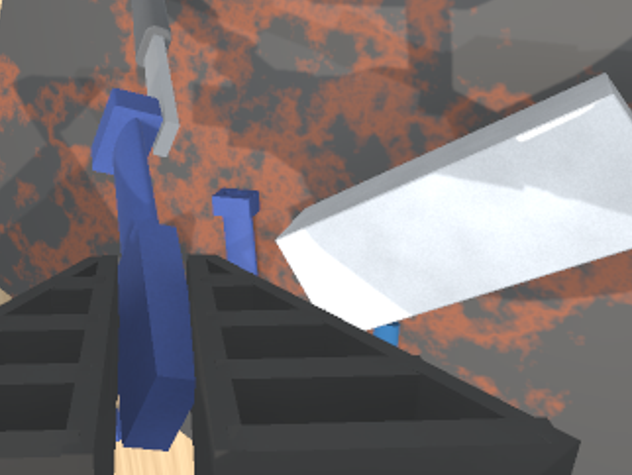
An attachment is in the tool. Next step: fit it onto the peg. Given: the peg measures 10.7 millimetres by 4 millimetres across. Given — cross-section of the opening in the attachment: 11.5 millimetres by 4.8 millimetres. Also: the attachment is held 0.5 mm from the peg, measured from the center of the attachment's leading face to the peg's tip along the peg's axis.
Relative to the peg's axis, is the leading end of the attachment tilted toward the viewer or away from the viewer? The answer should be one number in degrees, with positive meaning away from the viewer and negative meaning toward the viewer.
-1
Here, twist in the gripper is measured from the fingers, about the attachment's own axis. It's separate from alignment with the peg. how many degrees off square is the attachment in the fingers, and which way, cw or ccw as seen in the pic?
19° cw
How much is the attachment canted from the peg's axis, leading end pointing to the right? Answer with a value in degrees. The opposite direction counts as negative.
-3
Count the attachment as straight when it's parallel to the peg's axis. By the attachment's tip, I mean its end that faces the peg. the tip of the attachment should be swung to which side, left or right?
right
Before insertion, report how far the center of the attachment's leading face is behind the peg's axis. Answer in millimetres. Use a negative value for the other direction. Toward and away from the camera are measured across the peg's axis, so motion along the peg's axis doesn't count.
-6
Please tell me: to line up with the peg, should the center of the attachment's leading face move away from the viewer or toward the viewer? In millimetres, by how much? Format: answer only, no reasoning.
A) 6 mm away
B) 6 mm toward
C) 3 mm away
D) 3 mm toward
A
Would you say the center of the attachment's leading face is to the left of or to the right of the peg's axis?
Left
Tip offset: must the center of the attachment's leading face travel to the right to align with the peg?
Yes
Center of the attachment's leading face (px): (124, 124)
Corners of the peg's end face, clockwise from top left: (165, 120), (180, 124), (166, 157), (152, 154)
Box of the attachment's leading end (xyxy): [90, 86, 159, 159]
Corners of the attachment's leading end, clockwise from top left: (112, 86), (159, 98), (135, 159), (90, 149)
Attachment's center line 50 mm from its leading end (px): (142, 260)
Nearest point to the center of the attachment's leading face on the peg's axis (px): (166, 140)
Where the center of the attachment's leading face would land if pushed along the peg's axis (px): (124, 123)
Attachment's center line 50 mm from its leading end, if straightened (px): (127, 257)
